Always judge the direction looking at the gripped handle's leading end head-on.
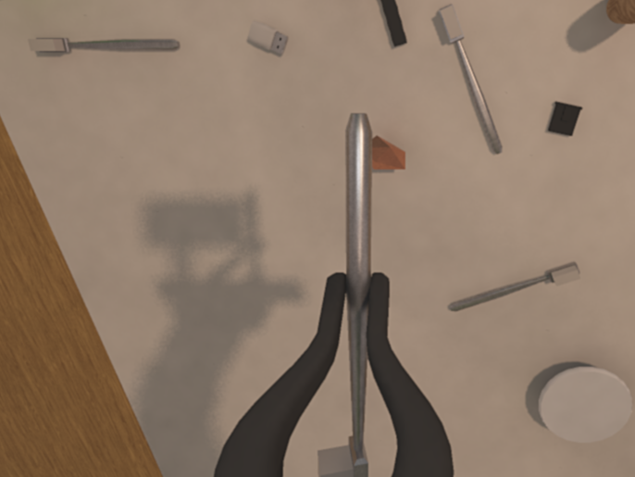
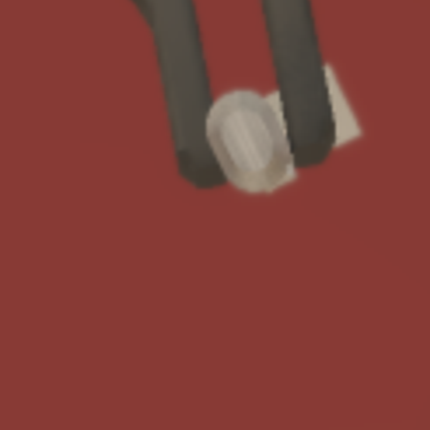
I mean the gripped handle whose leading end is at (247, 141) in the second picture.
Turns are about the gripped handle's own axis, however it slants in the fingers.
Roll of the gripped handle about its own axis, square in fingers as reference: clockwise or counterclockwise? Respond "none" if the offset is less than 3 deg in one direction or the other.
counterclockwise
